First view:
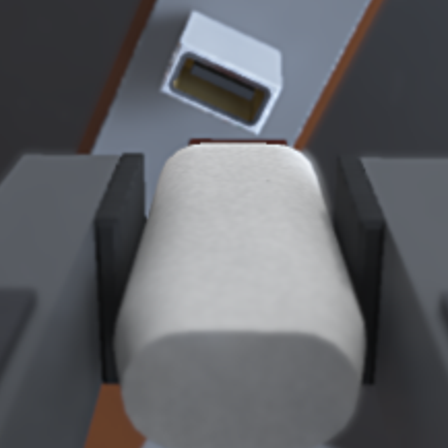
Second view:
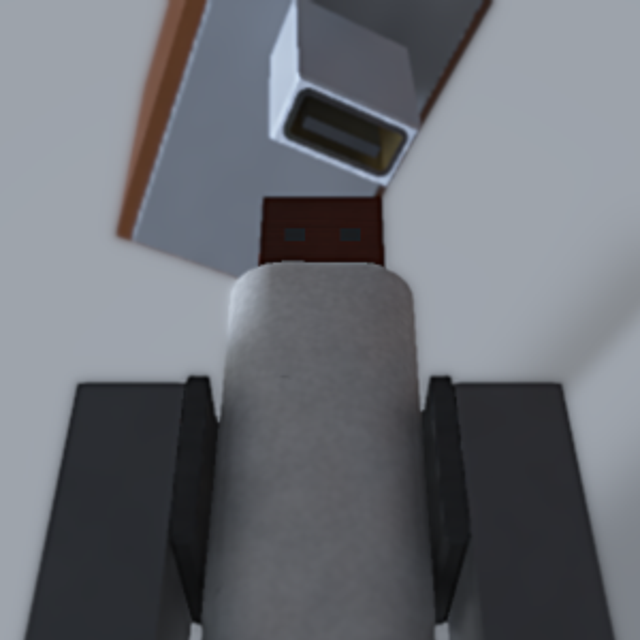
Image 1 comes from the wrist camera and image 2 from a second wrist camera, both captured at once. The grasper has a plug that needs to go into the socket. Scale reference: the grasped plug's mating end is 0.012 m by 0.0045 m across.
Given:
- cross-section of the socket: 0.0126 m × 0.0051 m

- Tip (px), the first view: (237, 156)
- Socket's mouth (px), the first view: (219, 89)
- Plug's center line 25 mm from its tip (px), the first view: (238, 230)
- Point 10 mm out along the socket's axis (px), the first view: (215, 112)
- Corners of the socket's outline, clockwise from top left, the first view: (186, 55), (267, 92), (251, 122), (172, 87)
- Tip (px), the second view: (322, 213)
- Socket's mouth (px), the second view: (345, 134)
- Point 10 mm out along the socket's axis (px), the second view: (350, 183)
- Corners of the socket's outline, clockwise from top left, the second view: (305, 92), (403, 135), (383, 173), (287, 132)
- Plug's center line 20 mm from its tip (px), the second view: (321, 366)
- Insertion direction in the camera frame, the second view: [-0.03, -0.80, 0.60]
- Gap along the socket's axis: 19.1 mm
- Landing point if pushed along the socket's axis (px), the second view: (317, 114)
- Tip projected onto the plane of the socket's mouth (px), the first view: (242, 106)
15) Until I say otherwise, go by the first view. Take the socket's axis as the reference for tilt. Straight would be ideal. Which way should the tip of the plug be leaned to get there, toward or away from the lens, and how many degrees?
Toward the lens, 6°
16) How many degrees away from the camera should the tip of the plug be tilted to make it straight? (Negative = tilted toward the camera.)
-6°
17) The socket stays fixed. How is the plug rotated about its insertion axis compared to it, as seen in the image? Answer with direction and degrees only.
counterclockwise 25 degrees
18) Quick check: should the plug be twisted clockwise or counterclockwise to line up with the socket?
clockwise
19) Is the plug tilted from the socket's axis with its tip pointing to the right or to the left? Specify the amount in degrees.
1° left
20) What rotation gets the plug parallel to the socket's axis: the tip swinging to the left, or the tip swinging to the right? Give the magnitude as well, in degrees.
1° right
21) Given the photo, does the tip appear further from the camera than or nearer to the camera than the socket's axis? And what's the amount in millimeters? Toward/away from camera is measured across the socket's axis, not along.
2.0 mm further
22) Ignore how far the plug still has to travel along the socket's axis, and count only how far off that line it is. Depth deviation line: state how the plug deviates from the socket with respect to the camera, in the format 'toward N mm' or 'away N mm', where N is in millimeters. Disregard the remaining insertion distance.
away 2.0 mm
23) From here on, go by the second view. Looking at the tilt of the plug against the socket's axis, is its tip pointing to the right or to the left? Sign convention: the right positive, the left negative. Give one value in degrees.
+3
